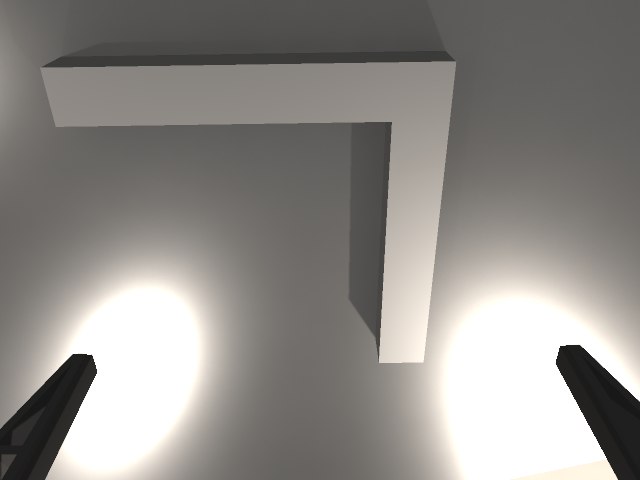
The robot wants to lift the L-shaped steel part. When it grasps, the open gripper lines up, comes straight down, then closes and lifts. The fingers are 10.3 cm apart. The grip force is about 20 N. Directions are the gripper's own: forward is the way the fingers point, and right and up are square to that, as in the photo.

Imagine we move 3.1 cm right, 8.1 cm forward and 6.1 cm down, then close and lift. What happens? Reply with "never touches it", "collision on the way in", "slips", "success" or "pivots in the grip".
pivots in the grip

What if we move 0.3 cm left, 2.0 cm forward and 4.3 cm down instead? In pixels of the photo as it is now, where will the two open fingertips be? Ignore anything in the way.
[143, 424] and [493, 418]

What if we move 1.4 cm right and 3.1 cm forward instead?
[187, 282] and [566, 275]

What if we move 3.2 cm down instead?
[124, 457] and [531, 450]

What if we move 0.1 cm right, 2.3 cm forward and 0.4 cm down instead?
[133, 312] and [525, 305]

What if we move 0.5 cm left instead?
[74, 362] and [535, 354]
